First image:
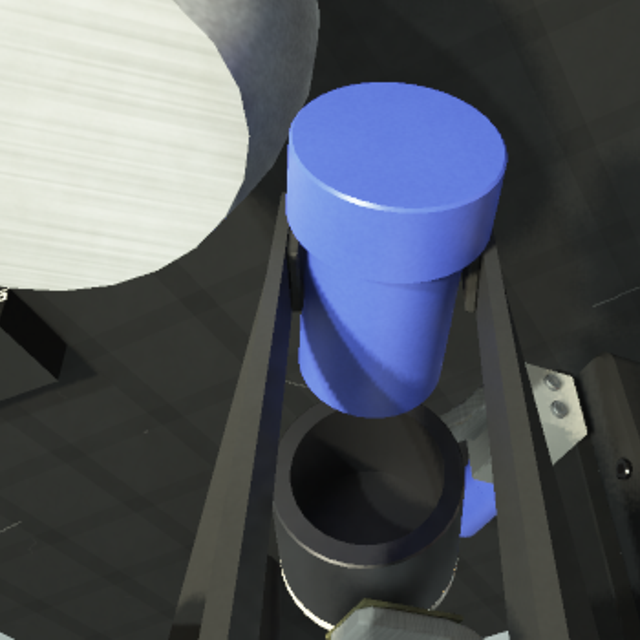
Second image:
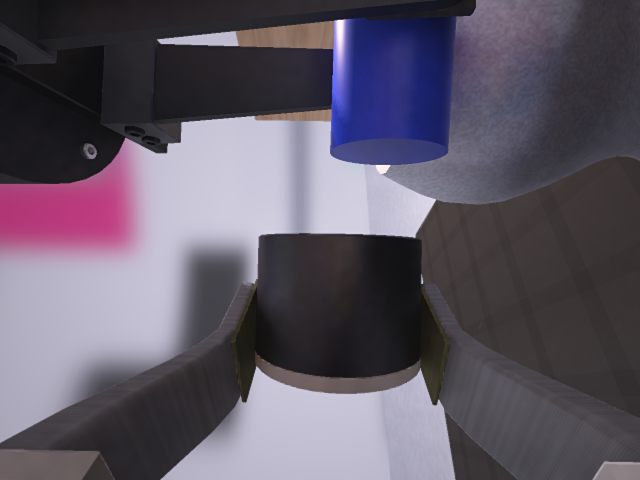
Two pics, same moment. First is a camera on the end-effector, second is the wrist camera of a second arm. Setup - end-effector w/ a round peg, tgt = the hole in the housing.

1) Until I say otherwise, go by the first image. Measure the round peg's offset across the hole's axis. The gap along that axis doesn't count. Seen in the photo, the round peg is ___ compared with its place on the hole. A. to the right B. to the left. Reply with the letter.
A
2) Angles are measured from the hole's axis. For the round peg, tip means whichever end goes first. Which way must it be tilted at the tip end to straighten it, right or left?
right
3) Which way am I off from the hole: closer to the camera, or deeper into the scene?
Deeper into the scene.
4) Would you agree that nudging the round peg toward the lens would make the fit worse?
No
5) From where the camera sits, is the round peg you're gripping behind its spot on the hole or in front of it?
Behind
